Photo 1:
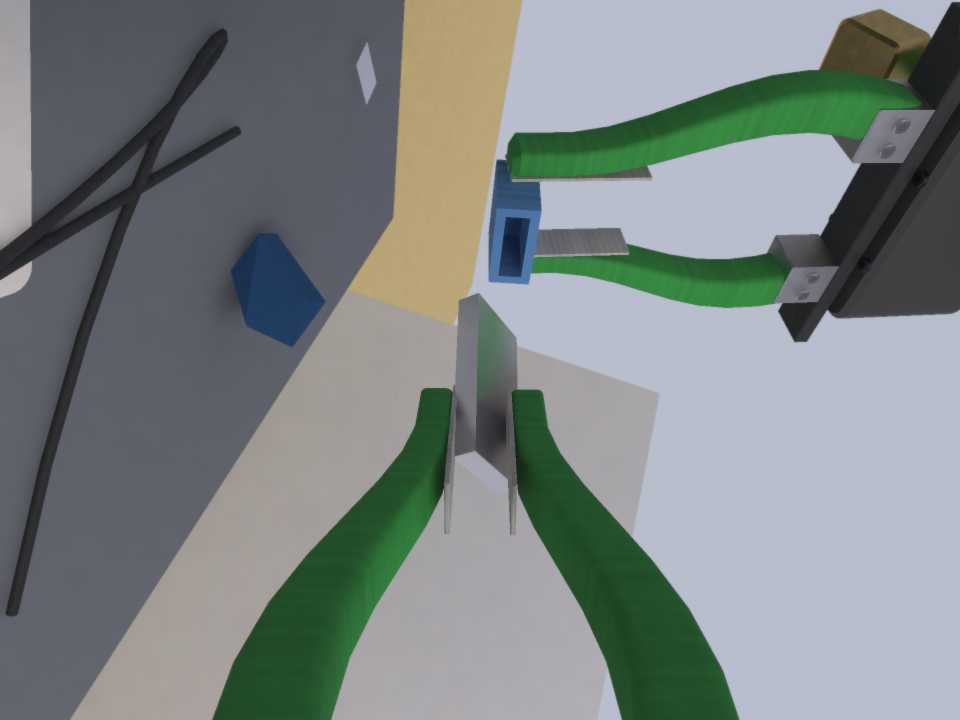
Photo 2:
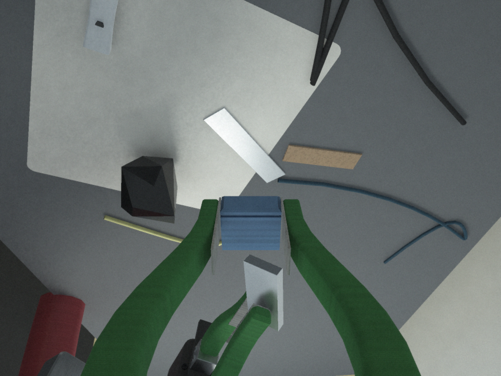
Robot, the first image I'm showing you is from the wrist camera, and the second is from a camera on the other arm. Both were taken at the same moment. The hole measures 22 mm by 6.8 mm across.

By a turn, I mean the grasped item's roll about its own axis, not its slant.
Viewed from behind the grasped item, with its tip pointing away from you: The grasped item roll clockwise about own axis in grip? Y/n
no
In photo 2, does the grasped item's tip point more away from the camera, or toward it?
toward
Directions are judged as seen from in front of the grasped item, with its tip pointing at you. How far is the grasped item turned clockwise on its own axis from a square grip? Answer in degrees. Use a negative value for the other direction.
+30
